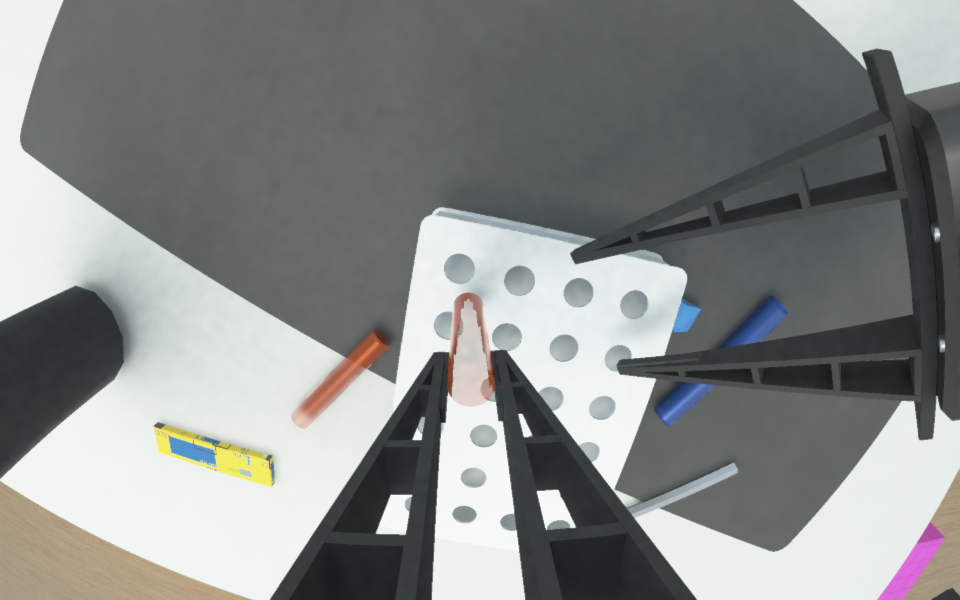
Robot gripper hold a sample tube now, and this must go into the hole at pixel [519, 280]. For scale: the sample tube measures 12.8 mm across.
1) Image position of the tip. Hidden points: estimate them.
(468, 306)

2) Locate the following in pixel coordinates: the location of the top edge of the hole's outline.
(520, 265)

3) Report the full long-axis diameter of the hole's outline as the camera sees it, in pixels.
31

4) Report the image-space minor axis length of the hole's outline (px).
30

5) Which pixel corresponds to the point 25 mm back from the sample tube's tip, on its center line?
(468, 324)

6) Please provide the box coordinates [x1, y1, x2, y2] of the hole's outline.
[504, 265, 535, 295]

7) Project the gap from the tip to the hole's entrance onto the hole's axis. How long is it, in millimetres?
Unclear when looking along the axis: roughly 0 to 16 mm. A look from the side would help.

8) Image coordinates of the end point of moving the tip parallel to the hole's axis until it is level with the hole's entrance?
(469, 298)

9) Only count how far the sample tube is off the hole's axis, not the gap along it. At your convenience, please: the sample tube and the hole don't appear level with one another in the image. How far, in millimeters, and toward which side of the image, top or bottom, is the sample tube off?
Toward the bottom, 8.4 mm

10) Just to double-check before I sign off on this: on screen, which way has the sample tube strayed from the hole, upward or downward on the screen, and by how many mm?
Downward, 8.4 mm

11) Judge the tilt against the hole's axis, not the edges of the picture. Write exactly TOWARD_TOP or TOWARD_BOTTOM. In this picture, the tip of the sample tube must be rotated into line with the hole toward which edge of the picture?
TOWARD_TOP

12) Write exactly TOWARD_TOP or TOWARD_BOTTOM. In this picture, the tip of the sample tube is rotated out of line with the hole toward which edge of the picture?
TOWARD_BOTTOM

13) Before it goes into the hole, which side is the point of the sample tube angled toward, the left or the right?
It's angled toward the left.
